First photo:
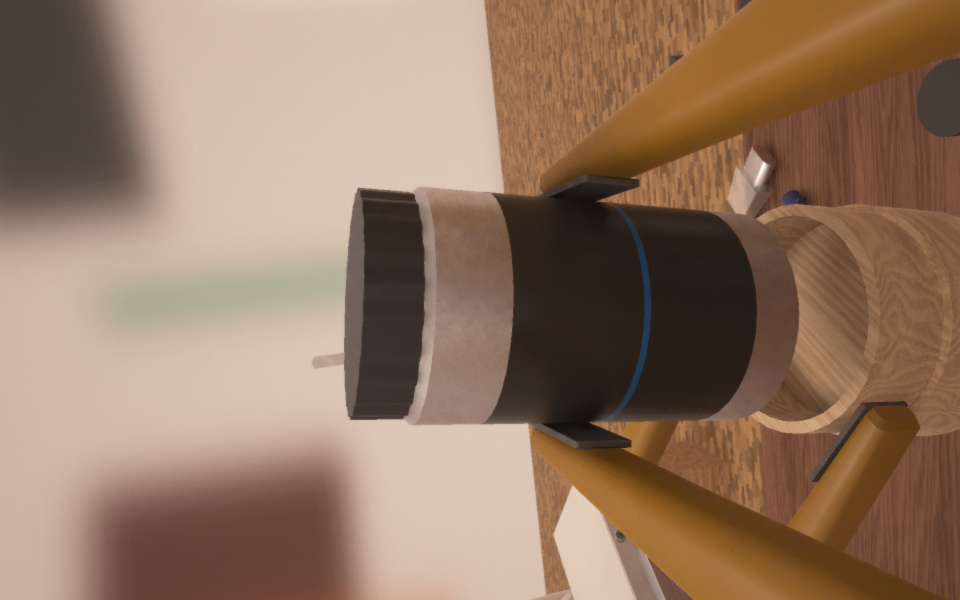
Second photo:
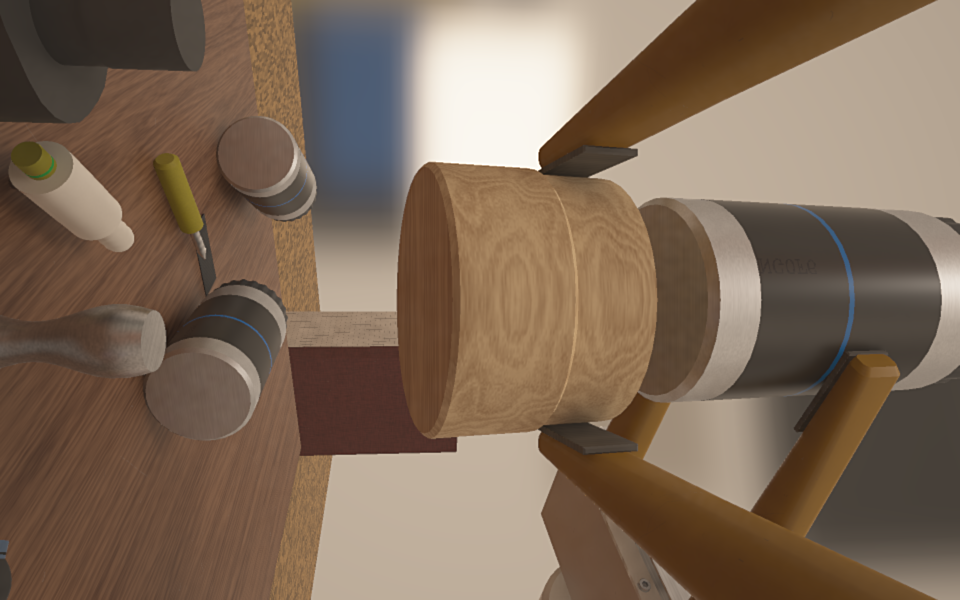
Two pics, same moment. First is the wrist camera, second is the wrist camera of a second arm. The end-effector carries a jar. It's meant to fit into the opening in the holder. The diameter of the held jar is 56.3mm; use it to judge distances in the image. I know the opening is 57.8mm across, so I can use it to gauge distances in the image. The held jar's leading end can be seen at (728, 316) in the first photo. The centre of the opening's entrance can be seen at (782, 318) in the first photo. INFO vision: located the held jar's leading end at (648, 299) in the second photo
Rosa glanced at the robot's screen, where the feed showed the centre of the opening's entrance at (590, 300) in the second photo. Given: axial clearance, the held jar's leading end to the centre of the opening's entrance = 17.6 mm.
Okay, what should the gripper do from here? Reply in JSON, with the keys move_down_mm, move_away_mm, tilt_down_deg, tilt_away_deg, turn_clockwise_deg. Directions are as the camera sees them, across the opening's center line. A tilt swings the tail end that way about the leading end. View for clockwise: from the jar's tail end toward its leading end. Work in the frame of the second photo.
{"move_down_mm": 0.0, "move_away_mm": 0.0, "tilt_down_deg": 0, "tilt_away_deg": 0, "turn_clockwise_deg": 0}
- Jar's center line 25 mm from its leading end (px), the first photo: (647, 313)
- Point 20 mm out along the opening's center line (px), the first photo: (721, 316)
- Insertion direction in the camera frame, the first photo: [0.96, 0.04, 0.27]
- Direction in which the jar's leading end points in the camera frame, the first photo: [0.96, 0.04, 0.27]
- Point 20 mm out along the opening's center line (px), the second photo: (655, 300)
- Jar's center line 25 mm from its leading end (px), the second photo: (724, 299)
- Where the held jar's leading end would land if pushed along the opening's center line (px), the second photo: (590, 299)
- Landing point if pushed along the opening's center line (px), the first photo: (782, 318)
